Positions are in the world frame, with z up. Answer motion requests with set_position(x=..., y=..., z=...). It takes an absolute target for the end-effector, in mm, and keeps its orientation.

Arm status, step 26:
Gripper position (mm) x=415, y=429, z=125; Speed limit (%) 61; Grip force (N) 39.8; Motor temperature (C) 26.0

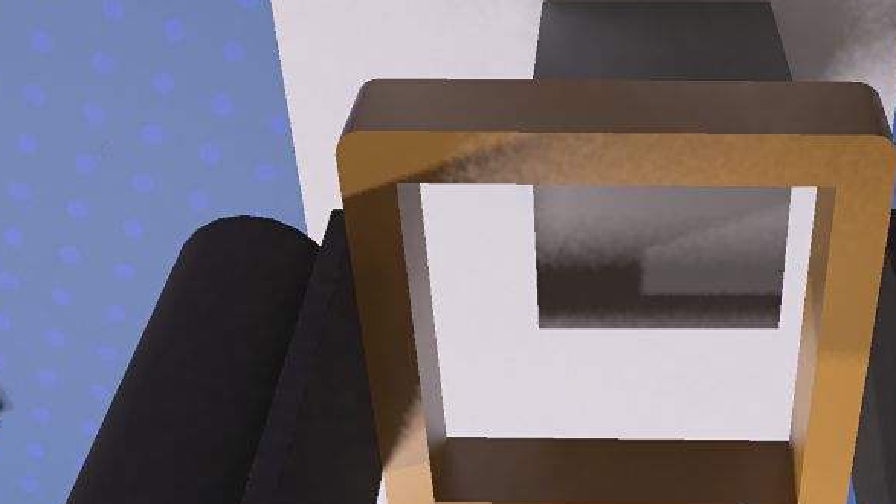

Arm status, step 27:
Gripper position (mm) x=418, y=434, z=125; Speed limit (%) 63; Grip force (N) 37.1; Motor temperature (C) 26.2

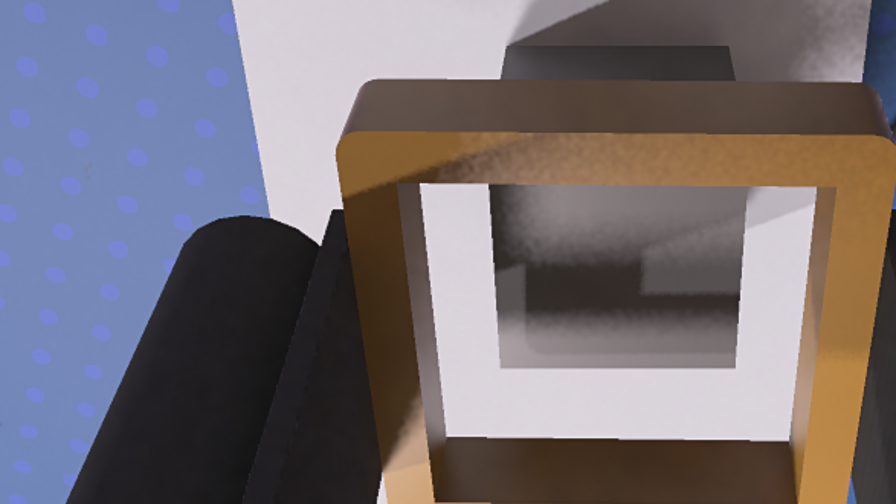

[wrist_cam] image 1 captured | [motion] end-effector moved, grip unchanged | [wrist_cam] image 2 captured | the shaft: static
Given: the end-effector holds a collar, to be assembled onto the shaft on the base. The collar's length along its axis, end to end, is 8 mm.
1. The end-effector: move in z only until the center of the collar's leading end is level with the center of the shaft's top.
set_position(x=418, y=434, z=113)
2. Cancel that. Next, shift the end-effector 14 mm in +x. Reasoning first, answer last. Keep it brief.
Now at x=418, y=434, z=125
Move by x=14, y=0, z=0
x: 418 + 14 = 432
y: 434 + 0 = 434
z: 125 + 0 = 125
Answer: set_position(x=432, y=434, z=125)
